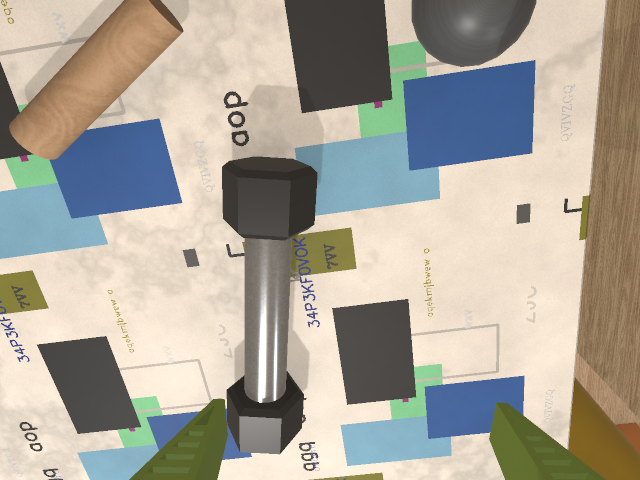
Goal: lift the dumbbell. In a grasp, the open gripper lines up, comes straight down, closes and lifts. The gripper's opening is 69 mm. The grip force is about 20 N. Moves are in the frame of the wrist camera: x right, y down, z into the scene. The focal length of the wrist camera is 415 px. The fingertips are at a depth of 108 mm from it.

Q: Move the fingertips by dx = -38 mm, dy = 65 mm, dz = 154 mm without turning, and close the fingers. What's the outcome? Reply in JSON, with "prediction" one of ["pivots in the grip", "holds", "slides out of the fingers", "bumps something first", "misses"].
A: {"prediction": "pivots in the grip"}

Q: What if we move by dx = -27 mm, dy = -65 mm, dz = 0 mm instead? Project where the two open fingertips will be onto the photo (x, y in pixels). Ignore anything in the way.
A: (123, 168) and (388, 171)

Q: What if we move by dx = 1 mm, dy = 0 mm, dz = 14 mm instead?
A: (241, 397) and (477, 400)
